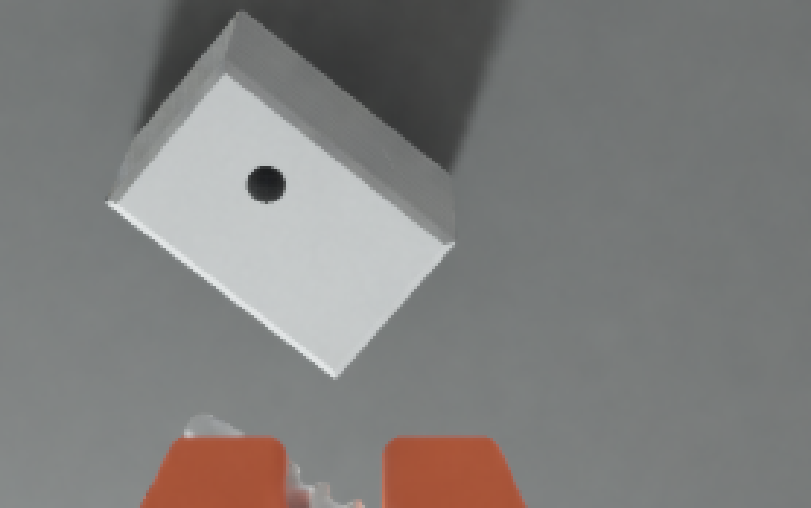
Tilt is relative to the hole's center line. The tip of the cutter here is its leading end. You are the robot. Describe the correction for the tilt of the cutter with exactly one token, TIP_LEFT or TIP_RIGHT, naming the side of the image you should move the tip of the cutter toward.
TIP_RIGHT
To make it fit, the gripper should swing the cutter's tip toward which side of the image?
Right
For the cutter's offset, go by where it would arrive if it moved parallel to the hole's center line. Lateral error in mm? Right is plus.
-1 mm
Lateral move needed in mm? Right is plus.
1 mm
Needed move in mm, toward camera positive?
12 mm
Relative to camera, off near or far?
Far
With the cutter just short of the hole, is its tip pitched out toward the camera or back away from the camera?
Back away from the camera
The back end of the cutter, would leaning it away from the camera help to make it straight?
Yes
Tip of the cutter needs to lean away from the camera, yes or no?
No
